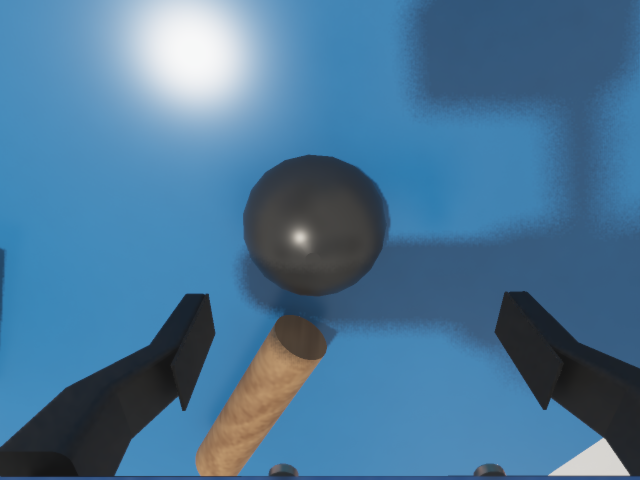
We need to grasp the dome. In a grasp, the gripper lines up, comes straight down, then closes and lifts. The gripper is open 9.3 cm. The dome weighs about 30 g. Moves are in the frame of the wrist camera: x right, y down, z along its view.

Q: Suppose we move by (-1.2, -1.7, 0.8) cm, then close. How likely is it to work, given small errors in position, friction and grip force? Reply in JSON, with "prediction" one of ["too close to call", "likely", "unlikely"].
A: {"prediction": "unlikely"}

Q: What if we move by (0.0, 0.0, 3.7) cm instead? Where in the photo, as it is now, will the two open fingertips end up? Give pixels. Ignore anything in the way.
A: (237, 296) and (456, 295)

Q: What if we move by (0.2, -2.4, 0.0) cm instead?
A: (218, 241) and (504, 239)
